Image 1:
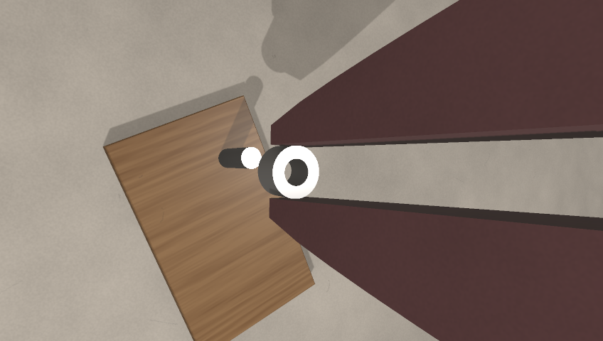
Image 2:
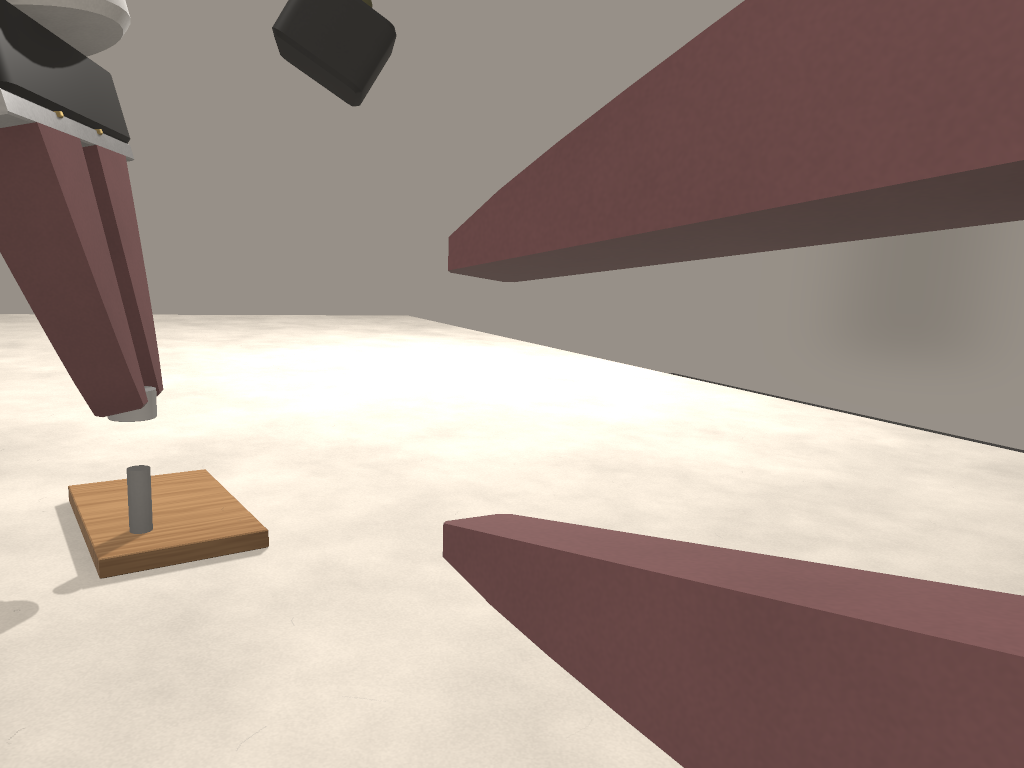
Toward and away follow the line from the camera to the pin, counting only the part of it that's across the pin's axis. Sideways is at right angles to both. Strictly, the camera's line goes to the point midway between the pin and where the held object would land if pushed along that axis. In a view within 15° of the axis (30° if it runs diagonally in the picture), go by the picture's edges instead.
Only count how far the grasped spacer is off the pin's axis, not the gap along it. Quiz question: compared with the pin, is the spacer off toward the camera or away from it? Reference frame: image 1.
Away from it
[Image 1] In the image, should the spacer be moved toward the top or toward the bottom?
Top
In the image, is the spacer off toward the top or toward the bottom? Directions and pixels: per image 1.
Bottom
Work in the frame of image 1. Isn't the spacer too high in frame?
No
